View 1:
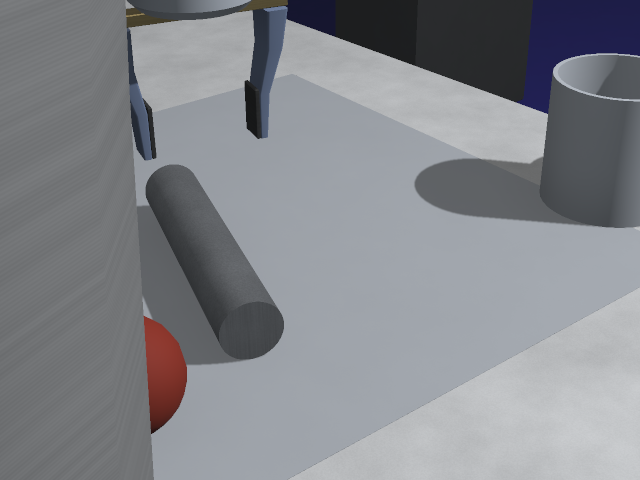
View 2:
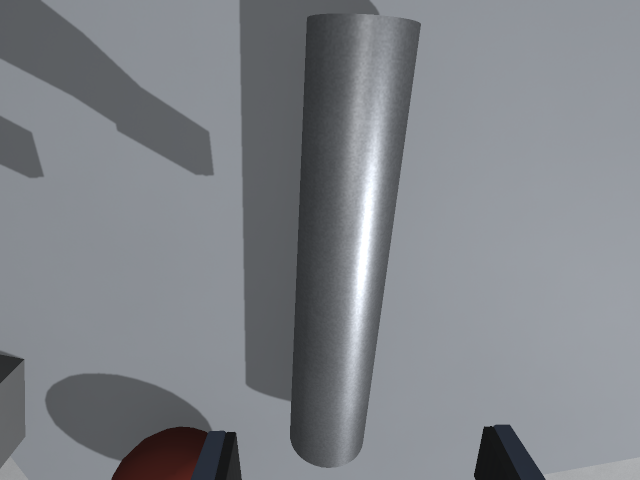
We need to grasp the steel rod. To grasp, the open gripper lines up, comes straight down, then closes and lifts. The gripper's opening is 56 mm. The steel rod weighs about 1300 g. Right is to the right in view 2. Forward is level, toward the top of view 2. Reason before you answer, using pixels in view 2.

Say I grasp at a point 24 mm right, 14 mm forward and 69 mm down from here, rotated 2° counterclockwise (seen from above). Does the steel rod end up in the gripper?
Open fingertips: [330, 269] and [477, 262]
Their height above the table: 21 mm
Way in: a finger hits the steel rod at [330, 304].
Answer: No
